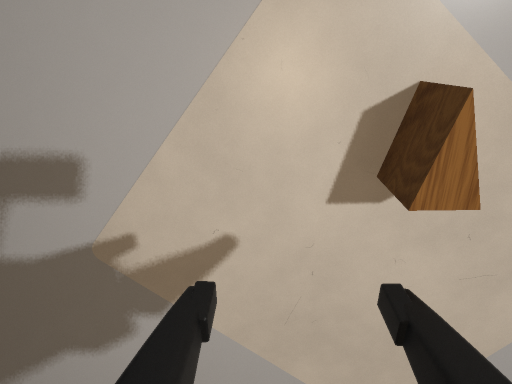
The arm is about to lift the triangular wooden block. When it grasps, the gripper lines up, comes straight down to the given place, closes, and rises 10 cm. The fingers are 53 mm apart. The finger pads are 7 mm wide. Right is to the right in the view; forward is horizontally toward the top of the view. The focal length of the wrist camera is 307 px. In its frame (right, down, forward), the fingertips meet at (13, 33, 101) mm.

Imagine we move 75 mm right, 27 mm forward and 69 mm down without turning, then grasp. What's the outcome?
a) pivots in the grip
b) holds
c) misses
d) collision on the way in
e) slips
b

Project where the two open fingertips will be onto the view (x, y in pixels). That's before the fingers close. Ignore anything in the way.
(384, 156) and (494, 155)
